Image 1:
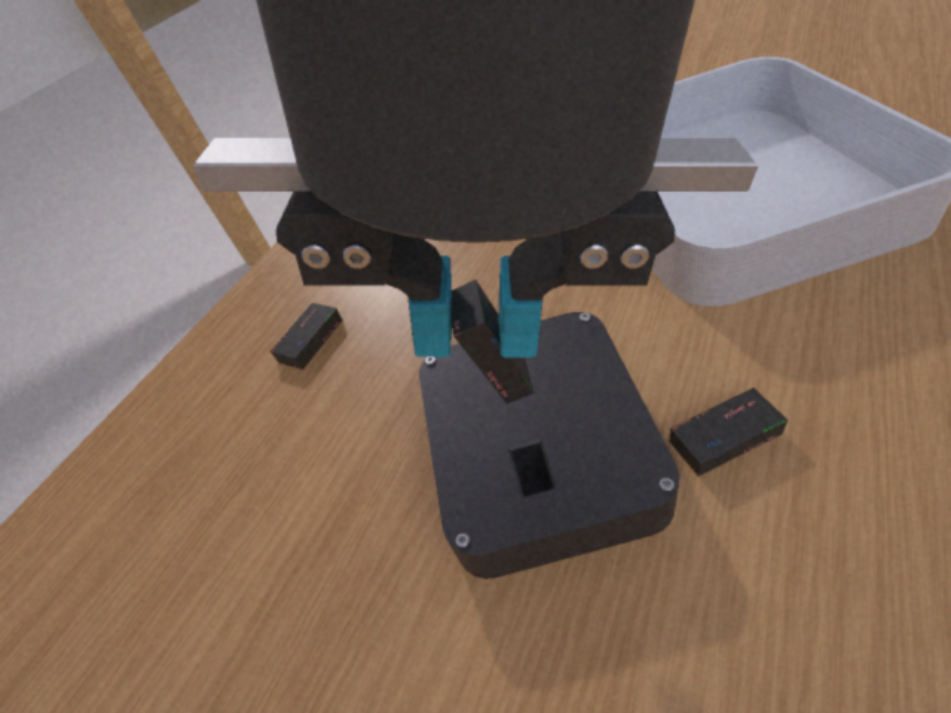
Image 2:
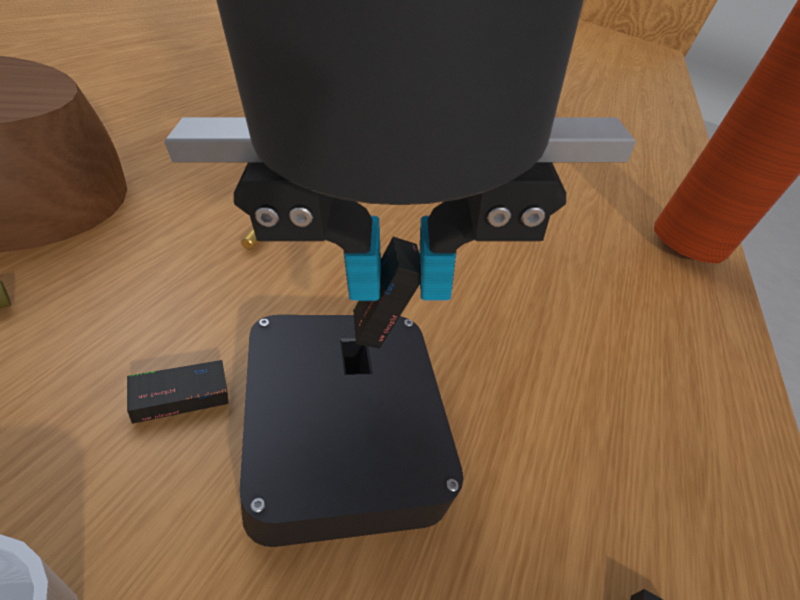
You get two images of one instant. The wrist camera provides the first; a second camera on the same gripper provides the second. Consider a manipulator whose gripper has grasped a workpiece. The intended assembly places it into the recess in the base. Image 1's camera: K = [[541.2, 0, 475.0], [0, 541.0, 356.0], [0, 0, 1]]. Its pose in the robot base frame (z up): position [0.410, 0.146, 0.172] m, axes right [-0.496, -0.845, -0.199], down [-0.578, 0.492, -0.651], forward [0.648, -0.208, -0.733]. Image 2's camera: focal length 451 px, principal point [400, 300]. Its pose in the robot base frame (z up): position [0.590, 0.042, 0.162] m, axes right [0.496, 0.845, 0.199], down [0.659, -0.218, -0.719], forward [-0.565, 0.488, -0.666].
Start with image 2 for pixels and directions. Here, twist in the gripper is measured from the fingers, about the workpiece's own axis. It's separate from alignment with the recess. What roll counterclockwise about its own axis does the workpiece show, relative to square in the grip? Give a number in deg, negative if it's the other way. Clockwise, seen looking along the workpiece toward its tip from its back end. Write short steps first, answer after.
Across its tip, its midline runs from [354, 326] to [377, 331]
Square in the fingers, that would run from [354, 325] to [377, 333]
So it's rolled about 8° counterclockwise
So: 8
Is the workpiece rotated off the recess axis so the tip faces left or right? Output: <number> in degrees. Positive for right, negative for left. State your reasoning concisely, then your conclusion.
Tip at [365, 329]
30 mm back along its center line: [403, 263]
If it were straight, that would be at [380, 261]
The difference has a component of 23.2 px right
At about 3.31 px/mm, that's 23.2 / 3.31 = 7.0 mm
Its back end leans asin(7.0 / 30) = 13° that way, so its tip points left
So: -13
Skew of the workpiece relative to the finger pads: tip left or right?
left
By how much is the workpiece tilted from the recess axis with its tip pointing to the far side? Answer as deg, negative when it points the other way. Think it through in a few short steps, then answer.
If it were straight, the workpiece would be seen about 44° from end-on
It's seen about 50° from end-on
Its back end leans 50 - 44 = 6° to the far side, so its tip points to the near side
So: -6
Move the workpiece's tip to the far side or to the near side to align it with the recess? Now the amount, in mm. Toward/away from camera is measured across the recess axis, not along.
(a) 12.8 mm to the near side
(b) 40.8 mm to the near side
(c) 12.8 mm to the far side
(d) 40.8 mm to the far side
c
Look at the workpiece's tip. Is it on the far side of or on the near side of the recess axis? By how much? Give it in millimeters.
near side, 12.8 mm
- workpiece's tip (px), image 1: [515, 377]
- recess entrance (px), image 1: [531, 467]
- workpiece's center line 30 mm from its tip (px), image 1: [471, 315]
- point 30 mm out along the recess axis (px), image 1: [518, 413]
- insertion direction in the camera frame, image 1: [0.20, 0.65, 0.73]
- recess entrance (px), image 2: [356, 355]
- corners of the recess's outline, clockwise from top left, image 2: [342, 339], [365, 339], [370, 372], [346, 373]
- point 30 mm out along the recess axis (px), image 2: [367, 303]
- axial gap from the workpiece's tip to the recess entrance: 29.9 mm
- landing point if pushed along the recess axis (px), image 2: [354, 381]
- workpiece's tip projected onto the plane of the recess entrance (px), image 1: [528, 433]
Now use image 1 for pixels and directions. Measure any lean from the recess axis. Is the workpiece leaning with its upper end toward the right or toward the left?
Its upper end is leaning toward the left.
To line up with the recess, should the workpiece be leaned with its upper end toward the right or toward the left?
Its upper end should be leaned toward the right.
